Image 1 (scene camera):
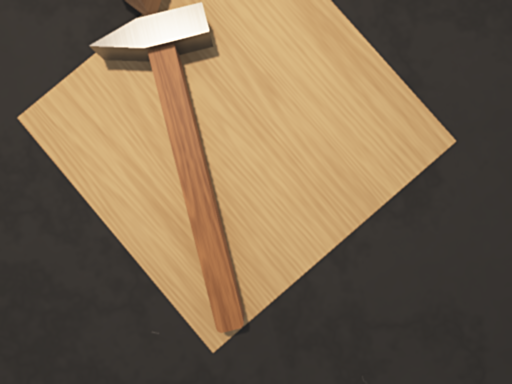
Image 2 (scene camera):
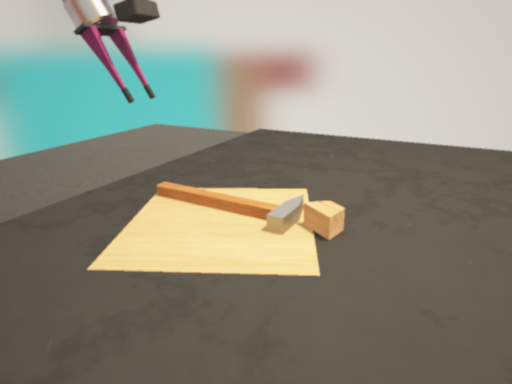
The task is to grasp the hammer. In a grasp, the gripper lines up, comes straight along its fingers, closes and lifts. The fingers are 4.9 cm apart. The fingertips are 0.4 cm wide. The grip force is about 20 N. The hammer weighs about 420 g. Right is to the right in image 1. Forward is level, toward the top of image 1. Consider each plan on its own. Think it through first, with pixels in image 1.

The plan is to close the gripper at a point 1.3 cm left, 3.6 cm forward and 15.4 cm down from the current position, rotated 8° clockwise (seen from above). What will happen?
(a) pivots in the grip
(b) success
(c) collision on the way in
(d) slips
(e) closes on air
Open fingertips: (196, 304) and (253, 286)
Their height above the table: 0.7 cm
Way in: clear.
The fingers overlap it by 1.4 cm from their tips.
Width at the pads: 2.2 cm
Once gripped, the pads press on it head-on.
Weight: about 420 g
Center of mass: (168, 57)
That's more twist than the pads can resist.
Answer: a

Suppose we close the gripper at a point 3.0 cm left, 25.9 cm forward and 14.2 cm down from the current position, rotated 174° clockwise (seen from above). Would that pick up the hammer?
Open fingertips: (178, 41) and (229, 10)
Their height above the table: 1.9 cm
Way in: a finger hits the hammer at (164, 35).
Answer: No
